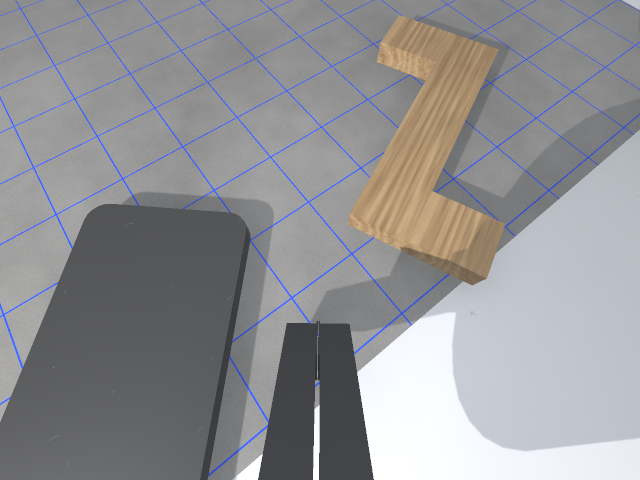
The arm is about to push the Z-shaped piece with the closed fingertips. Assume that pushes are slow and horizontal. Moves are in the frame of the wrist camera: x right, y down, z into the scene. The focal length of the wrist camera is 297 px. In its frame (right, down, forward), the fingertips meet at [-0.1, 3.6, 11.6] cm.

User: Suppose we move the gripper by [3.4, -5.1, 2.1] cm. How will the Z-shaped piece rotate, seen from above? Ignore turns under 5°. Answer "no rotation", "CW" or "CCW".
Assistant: no rotation
